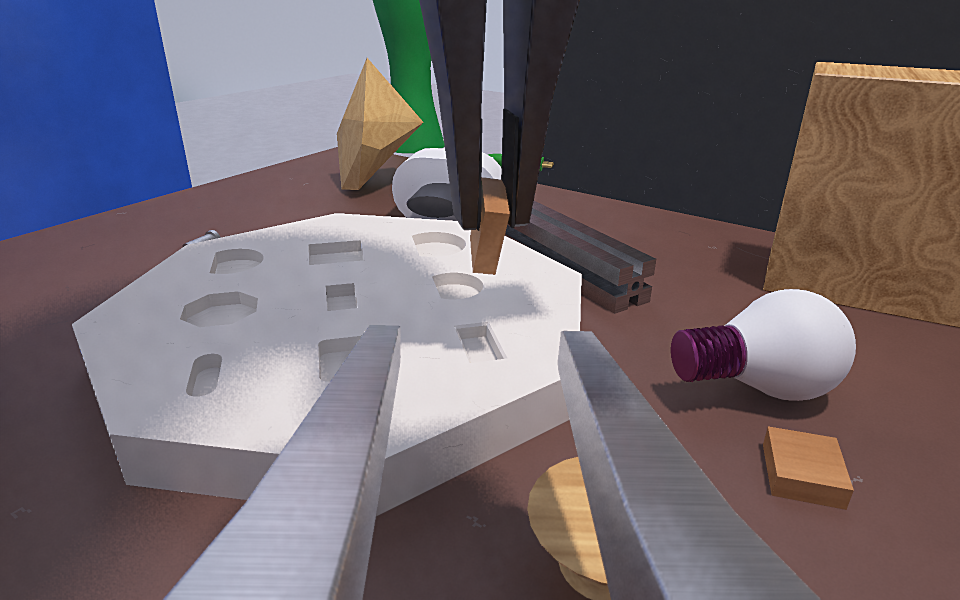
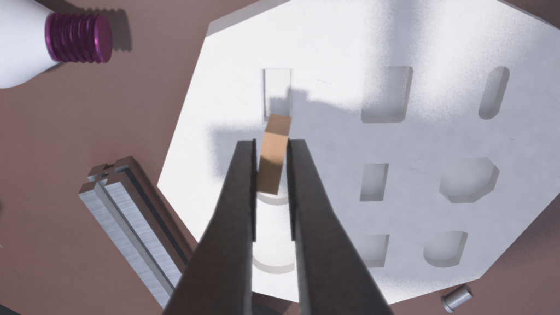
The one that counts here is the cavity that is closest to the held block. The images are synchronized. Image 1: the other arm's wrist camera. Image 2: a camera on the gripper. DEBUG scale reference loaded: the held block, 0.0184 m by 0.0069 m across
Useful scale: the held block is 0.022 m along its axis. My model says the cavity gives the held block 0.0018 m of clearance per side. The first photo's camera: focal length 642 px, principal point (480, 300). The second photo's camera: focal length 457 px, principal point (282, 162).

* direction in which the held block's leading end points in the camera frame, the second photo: [0.07, -0.34, 0.94]
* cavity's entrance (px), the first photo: (479, 341)
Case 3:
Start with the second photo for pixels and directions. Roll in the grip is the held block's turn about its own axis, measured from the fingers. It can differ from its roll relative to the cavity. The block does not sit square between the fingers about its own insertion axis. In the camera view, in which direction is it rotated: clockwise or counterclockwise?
Clockwise
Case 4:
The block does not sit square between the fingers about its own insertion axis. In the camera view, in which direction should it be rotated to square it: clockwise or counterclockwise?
Counterclockwise
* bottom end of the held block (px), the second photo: (276, 142)
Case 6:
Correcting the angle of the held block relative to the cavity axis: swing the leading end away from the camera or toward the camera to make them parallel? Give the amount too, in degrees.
toward, 14.5°
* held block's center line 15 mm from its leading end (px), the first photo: (490, 214)
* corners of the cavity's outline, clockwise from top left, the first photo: (456, 326), (486, 323), (504, 357), (471, 361)
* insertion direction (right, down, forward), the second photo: [-0.04, -0.56, 0.83]
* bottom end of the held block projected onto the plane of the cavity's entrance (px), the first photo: (481, 338)
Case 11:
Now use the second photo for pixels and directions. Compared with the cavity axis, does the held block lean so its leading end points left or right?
right
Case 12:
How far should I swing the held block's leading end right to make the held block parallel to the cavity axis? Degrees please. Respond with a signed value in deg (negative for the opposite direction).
-5.1
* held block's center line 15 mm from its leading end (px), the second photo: (272, 156)
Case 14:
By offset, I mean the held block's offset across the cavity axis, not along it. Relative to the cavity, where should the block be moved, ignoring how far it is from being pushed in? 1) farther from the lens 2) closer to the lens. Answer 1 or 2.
2
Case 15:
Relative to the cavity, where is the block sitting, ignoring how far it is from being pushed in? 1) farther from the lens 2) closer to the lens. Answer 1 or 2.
1
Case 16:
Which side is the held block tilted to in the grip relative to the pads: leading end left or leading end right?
right
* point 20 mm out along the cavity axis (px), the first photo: (480, 286)
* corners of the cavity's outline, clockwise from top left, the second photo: (262, 70), (291, 69), (290, 122), (264, 122)
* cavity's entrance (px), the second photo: (277, 97)
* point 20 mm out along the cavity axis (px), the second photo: (278, 123)
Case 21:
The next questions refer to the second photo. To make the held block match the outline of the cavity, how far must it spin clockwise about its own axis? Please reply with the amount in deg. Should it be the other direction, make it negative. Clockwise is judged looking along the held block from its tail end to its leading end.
-9.5
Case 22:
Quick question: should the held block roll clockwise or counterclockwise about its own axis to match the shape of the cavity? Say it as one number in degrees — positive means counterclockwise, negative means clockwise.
9.5
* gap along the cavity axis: 30 mm
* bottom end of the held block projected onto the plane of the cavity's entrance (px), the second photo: (274, 101)
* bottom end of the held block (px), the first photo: (482, 255)
